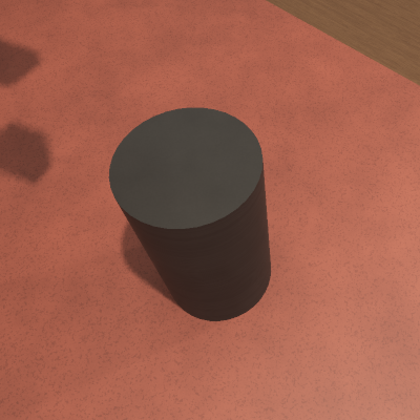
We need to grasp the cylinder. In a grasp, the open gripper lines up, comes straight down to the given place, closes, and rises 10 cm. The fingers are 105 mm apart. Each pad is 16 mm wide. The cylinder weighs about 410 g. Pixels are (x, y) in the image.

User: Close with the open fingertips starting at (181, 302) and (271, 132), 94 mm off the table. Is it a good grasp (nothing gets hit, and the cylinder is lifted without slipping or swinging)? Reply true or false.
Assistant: true
